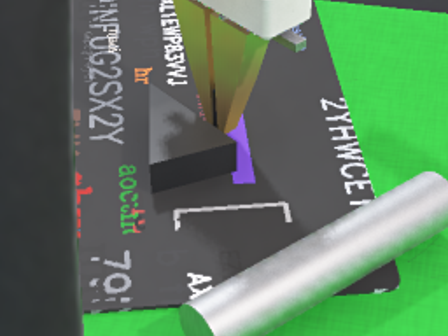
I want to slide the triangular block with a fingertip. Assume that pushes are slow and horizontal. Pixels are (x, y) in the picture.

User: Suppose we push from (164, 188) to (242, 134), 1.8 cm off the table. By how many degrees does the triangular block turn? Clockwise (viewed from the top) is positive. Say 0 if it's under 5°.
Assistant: -22

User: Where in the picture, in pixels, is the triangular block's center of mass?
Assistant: (179, 143)
